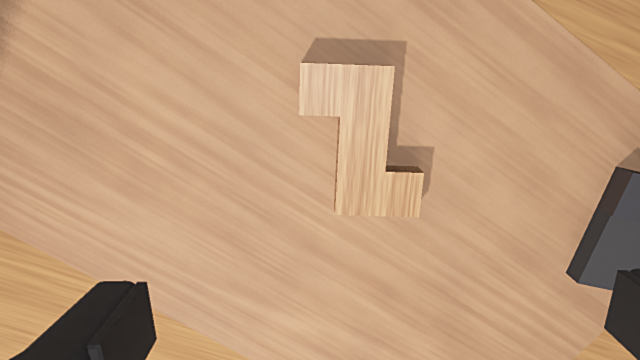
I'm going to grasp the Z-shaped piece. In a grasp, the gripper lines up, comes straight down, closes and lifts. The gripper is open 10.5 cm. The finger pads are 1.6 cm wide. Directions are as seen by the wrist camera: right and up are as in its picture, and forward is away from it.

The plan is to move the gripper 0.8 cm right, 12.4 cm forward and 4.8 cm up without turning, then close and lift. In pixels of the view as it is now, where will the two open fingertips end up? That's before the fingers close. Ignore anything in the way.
[263, 145] and [457, 141]

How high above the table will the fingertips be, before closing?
0.5 cm

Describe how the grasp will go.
It's held firmly, and lifts cleanly.
